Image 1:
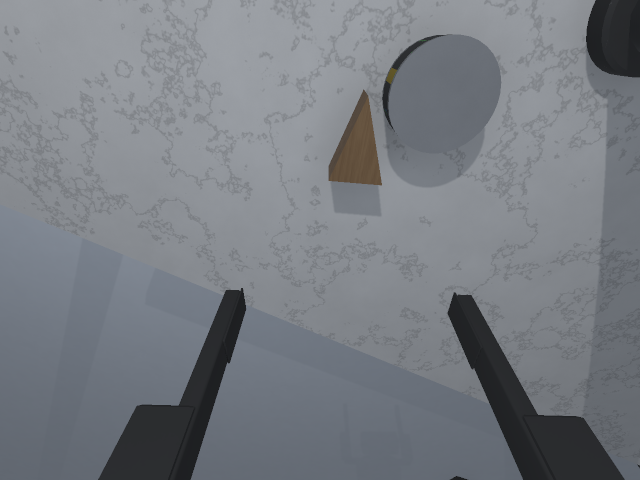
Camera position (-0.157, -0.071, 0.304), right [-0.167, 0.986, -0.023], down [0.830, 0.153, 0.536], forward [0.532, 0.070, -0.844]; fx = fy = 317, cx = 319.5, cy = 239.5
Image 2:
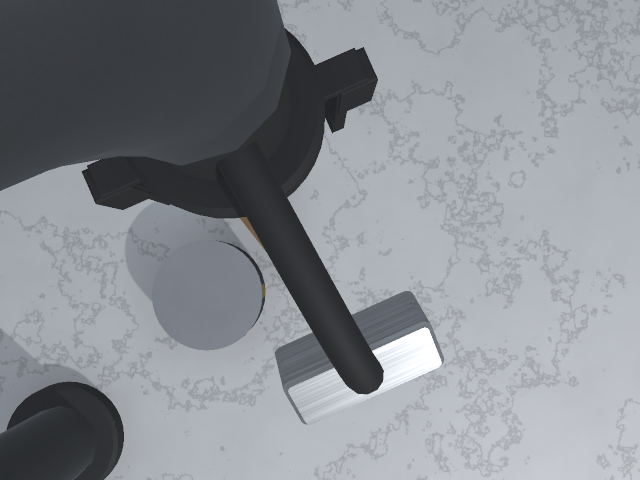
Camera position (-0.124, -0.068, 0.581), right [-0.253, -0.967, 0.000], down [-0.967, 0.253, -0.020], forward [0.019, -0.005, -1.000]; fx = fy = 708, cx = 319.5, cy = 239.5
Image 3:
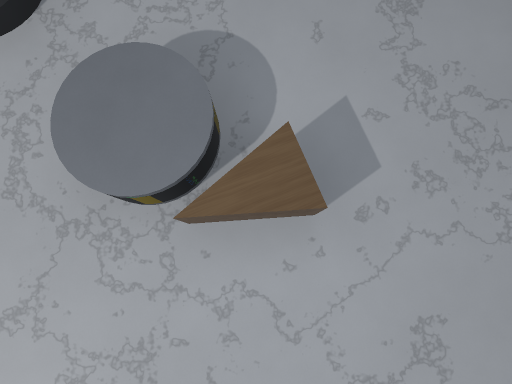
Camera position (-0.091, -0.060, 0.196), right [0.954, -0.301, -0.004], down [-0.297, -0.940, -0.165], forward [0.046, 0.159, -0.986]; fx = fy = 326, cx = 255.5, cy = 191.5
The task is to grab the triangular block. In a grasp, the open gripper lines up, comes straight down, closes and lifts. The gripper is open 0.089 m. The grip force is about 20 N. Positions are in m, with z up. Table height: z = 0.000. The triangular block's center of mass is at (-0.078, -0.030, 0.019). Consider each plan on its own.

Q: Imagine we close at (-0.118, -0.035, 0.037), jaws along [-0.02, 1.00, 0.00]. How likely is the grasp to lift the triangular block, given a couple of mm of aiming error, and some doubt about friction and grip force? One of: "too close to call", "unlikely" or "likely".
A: too close to call

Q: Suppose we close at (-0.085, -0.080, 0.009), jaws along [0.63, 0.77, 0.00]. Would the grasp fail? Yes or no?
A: Yes

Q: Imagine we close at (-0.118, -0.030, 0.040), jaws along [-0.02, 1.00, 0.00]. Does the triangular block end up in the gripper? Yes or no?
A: No

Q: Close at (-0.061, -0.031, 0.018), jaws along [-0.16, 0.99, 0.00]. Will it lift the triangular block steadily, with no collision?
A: Yes

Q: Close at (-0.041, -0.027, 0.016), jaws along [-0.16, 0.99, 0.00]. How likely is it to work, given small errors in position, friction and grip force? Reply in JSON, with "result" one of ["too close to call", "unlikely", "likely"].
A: {"result": "unlikely"}

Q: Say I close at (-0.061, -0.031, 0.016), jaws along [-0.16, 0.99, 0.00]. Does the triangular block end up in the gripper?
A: Yes

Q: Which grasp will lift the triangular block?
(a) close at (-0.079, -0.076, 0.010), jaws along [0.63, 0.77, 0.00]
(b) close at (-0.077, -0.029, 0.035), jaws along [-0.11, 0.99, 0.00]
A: (b)

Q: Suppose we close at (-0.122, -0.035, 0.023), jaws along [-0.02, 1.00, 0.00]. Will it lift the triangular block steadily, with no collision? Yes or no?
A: No
